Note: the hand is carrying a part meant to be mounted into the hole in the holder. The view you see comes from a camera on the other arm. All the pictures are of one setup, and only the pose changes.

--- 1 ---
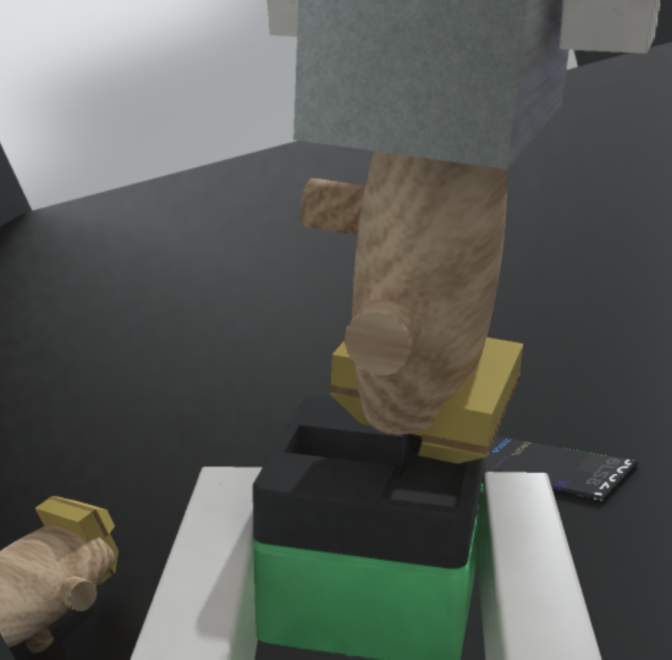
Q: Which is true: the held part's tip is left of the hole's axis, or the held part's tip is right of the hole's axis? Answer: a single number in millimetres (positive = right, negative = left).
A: 4.9
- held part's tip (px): (416, 427)
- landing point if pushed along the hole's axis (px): (415, 446)

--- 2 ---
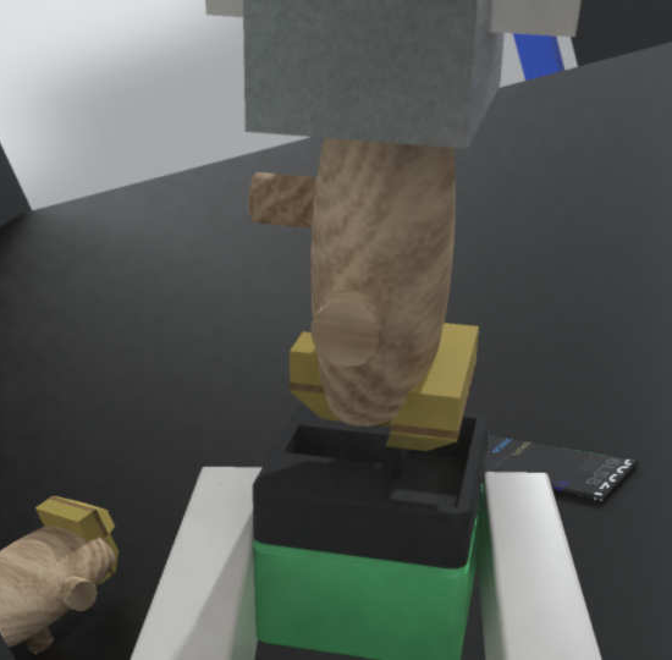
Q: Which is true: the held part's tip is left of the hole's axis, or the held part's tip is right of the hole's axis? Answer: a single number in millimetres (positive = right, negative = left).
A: 0.0
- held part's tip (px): (379, 418)
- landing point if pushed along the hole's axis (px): (378, 448)

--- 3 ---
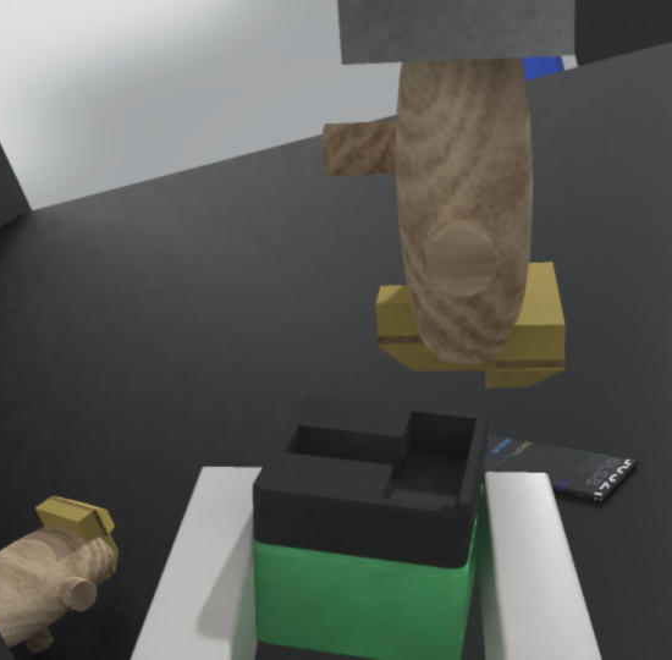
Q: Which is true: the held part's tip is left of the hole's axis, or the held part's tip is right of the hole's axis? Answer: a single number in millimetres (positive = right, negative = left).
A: 11.1
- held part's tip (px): (469, 363)
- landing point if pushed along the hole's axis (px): (463, 449)

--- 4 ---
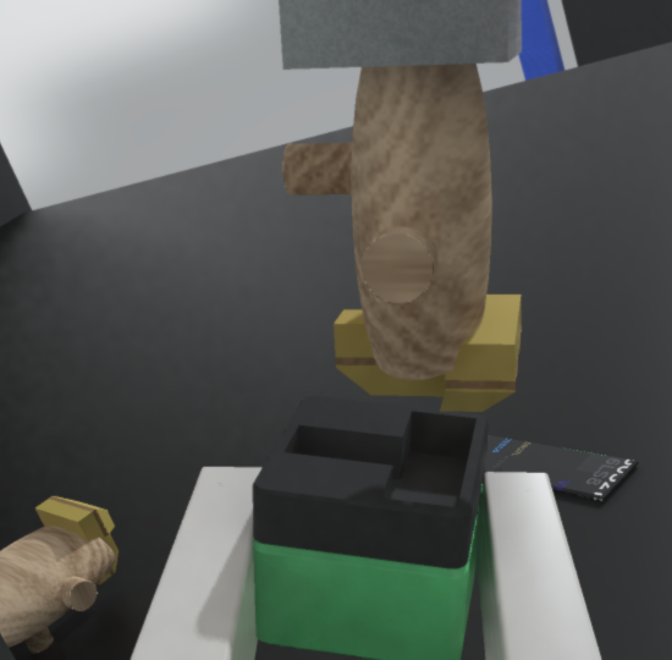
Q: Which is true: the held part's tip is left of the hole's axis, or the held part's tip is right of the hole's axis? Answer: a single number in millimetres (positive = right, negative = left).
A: 6.2
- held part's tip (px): (429, 390)
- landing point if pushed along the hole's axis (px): (425, 457)

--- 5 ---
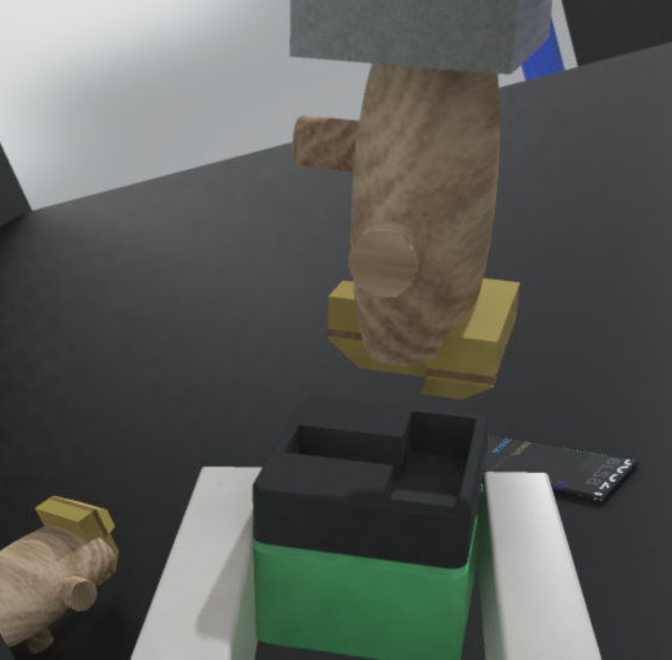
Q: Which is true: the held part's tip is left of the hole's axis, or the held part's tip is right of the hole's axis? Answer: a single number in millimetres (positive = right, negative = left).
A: 4.5
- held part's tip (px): (416, 369)
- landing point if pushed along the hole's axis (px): (412, 443)

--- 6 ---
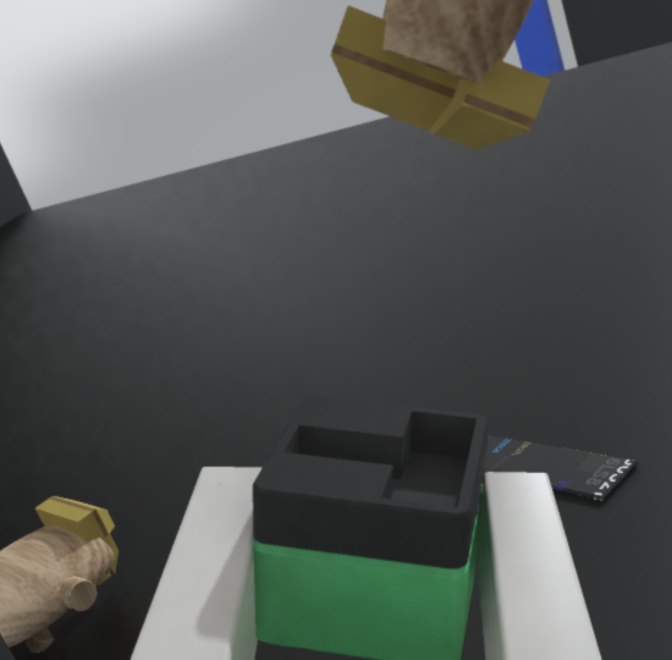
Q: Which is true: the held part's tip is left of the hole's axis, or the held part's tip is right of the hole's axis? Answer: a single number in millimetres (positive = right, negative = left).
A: 2.3
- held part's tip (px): (410, 123)
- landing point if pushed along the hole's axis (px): (396, 446)

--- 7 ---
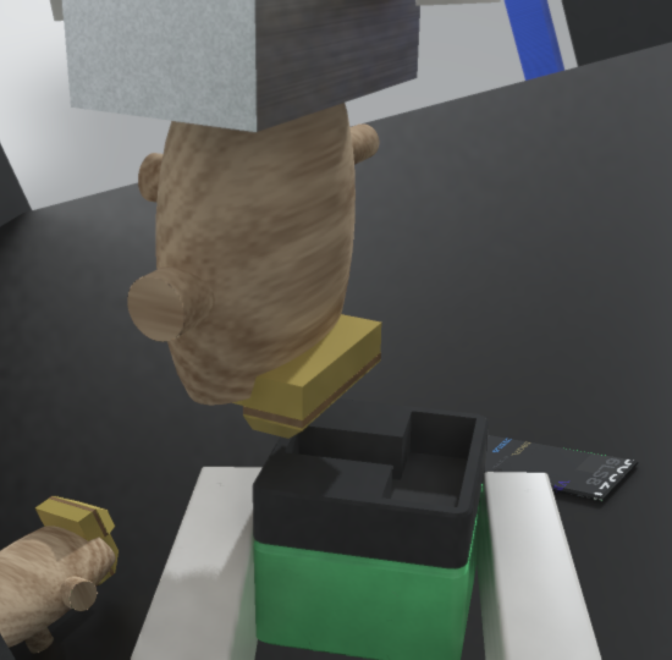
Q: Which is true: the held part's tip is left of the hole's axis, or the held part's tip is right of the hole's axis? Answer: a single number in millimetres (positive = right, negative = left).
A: -14.7
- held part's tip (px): (267, 403)
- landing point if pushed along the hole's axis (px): (267, 437)

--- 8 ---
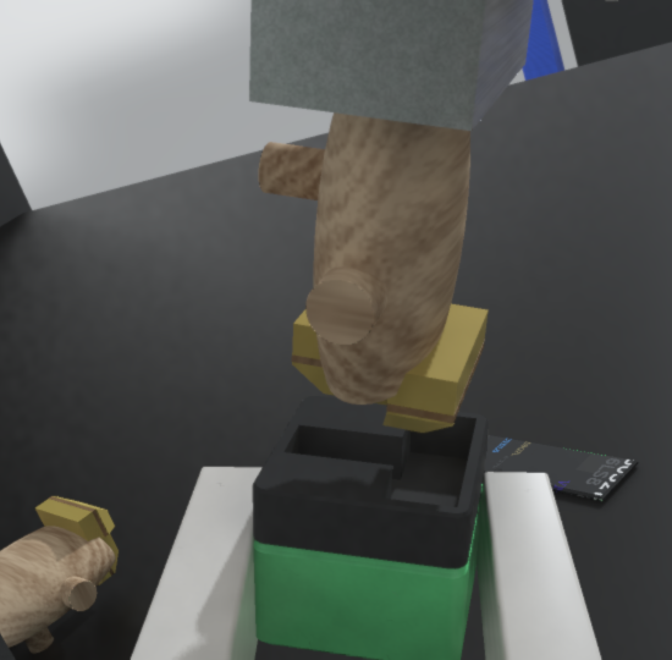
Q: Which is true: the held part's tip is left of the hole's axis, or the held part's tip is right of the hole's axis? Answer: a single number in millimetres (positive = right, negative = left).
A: 0.1
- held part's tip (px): (381, 396)
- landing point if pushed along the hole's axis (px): (379, 447)
